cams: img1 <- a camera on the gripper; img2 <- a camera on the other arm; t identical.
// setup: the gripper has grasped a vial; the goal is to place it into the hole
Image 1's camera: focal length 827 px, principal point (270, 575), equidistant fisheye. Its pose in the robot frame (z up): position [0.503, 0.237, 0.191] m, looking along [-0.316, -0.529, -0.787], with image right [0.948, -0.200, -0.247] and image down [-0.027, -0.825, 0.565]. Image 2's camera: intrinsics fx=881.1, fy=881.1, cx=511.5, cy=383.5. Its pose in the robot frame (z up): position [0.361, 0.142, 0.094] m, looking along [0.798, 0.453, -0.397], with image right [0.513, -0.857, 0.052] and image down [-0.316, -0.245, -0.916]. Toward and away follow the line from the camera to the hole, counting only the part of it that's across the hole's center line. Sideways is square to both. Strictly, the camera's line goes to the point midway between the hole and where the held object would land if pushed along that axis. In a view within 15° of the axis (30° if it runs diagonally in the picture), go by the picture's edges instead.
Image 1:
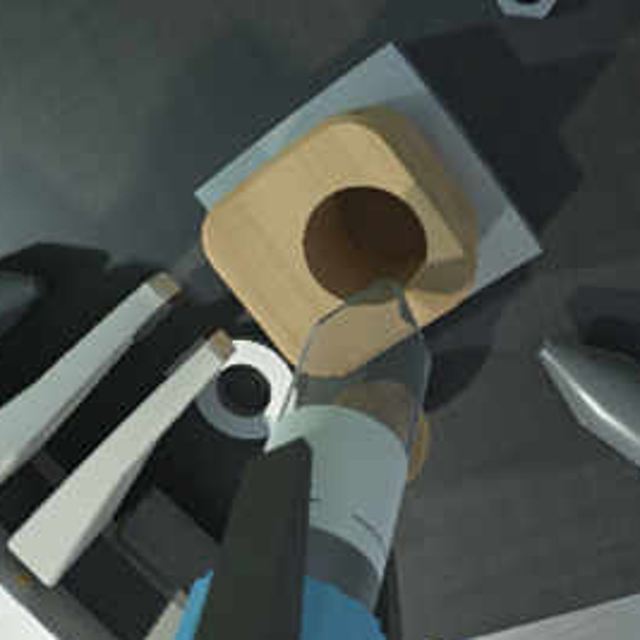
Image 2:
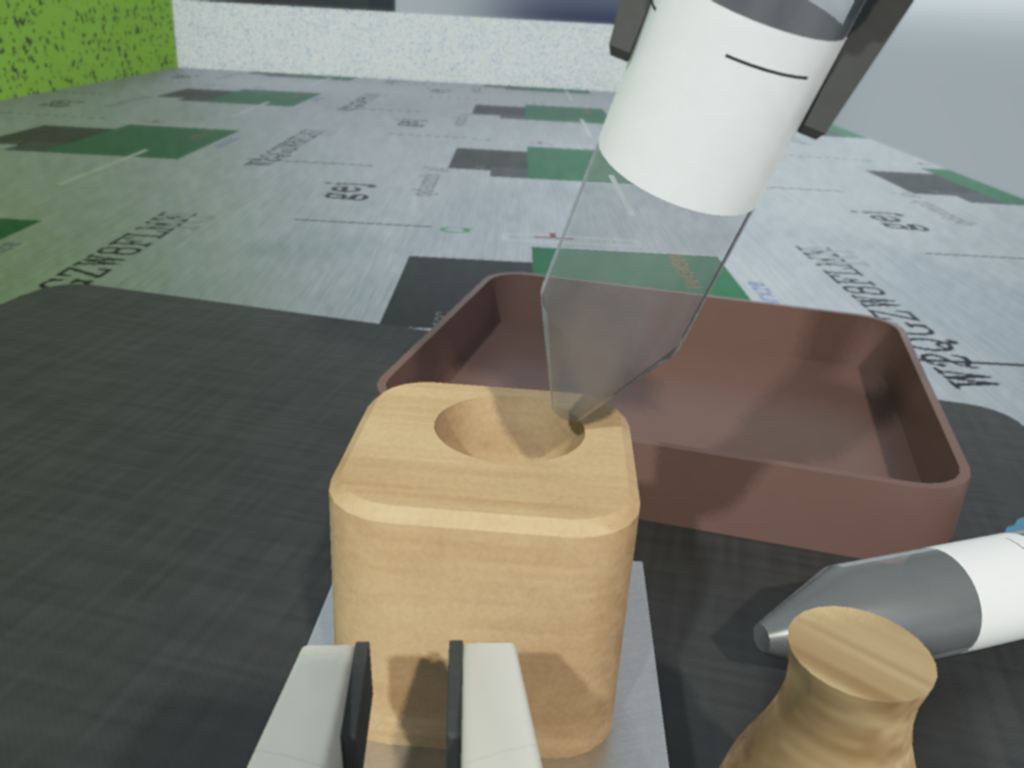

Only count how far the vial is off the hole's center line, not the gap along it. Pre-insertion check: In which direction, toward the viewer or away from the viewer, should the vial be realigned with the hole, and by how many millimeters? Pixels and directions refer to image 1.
Toward the viewer, 4 mm
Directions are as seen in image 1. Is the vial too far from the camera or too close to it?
Too far from the camera, by 4 mm.
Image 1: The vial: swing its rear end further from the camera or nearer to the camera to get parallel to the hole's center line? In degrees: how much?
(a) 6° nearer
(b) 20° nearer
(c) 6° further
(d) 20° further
b
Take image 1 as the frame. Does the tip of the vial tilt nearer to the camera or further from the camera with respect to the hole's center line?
Nearer
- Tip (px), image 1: (388, 290)
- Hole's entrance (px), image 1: (364, 246)
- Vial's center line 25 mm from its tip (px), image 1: (362, 374)
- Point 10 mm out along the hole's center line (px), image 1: (356, 257)
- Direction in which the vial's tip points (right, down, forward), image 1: [0.27, -0.82, 0.51]
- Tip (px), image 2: (568, 409)
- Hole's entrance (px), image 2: (509, 426)
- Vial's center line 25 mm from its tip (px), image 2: (624, 286)
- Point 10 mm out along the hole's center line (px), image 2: (513, 370)
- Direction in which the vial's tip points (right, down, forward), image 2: [-0.29, 0.73, 0.62]
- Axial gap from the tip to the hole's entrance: 4 mm
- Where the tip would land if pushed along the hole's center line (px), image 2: (566, 432)
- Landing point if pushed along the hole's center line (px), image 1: (390, 284)
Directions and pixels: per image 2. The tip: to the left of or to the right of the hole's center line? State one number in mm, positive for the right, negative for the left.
+9
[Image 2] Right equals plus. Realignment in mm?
-9 mm
